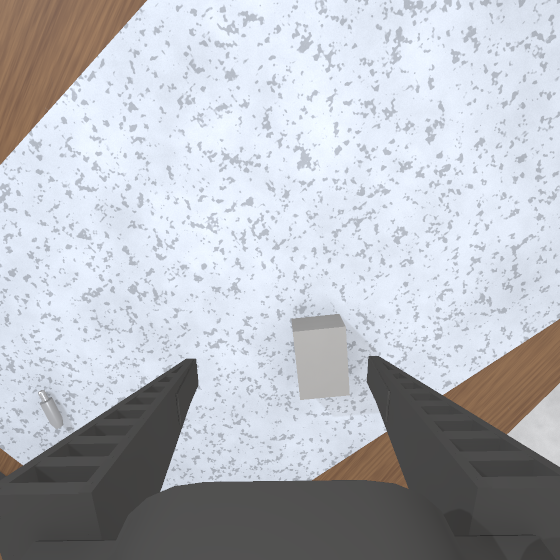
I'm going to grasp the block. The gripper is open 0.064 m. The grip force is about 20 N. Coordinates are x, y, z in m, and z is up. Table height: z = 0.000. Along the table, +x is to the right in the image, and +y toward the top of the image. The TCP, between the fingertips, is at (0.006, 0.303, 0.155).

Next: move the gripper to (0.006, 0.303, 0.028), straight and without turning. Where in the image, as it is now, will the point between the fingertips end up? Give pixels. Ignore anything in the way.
(281, 280)

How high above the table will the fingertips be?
0.028 m

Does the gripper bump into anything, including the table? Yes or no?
No

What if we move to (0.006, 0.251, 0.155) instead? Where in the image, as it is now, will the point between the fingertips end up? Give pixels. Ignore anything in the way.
(282, 480)

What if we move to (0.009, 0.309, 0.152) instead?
(291, 351)

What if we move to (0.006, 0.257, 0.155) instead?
(282, 468)

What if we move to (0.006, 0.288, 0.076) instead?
(281, 324)
